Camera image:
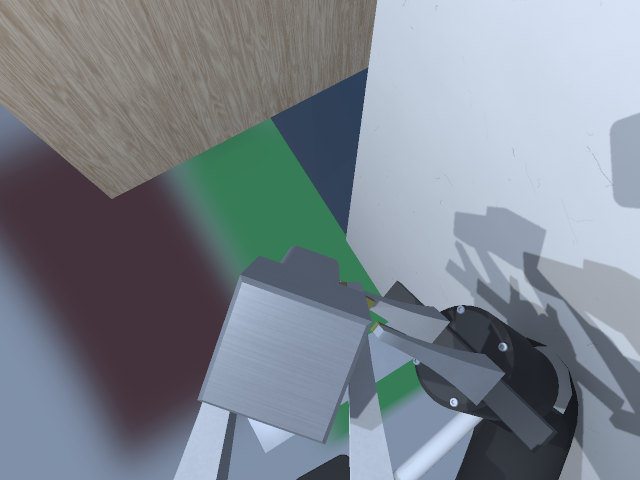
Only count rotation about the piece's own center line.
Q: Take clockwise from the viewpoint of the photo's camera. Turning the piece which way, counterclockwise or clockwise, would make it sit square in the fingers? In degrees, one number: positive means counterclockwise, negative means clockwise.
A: 20
